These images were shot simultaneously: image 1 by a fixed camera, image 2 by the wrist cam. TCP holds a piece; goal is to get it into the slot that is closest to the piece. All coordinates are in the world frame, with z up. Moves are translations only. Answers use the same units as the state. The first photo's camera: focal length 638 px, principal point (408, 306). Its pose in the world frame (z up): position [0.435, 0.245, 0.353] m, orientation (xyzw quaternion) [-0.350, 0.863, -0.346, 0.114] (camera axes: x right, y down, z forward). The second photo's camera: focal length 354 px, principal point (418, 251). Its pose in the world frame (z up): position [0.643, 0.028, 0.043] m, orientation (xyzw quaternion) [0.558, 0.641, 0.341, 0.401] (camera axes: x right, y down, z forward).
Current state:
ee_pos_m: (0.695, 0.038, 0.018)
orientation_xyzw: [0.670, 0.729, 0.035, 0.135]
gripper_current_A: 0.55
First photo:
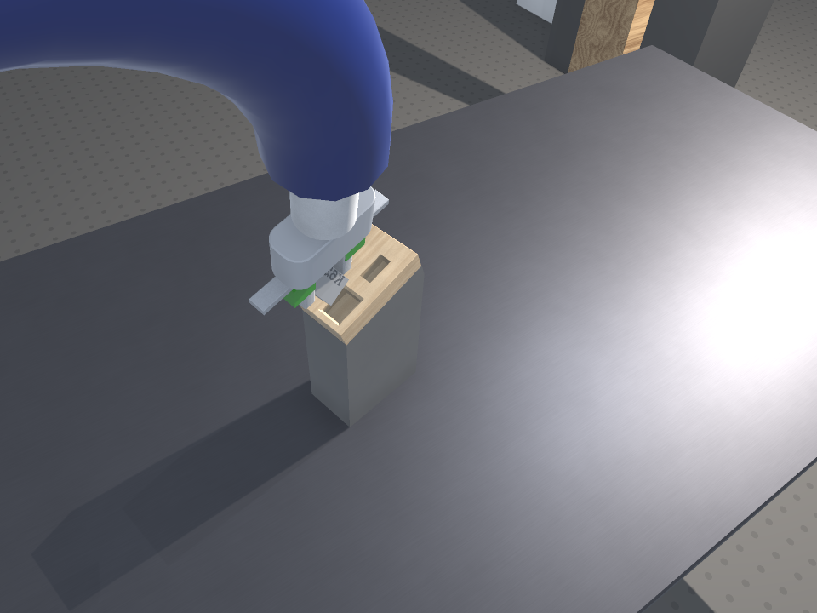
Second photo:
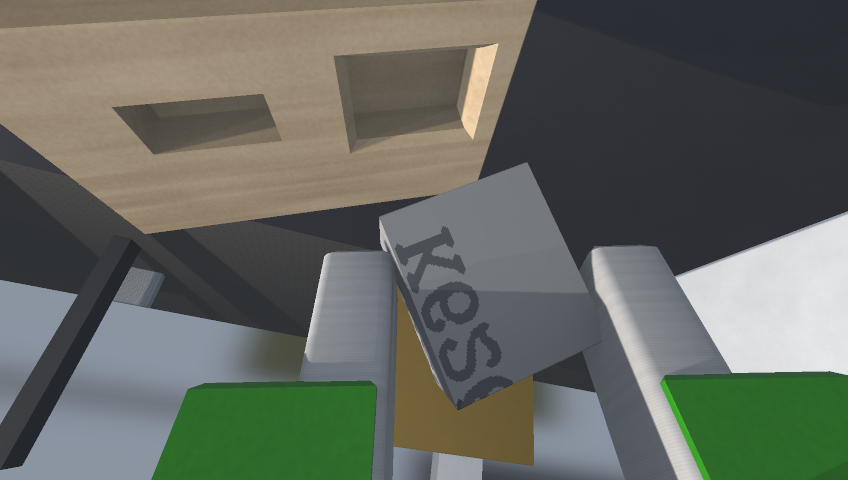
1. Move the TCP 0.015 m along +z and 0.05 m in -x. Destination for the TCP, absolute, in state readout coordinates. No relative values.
(0.645, 0.038, 0.033)

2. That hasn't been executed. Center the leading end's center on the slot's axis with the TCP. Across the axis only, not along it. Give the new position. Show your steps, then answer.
Now at (0.695, 0.038, 0.018)
Move by (0.002, 0.000, 0.000)
x: 0.695 + 0.002 = 0.697
y: 0.038 + 0.000 = 0.038
z: 0.018 + 0.000 = 0.018
=> (0.697, 0.038, 0.018)
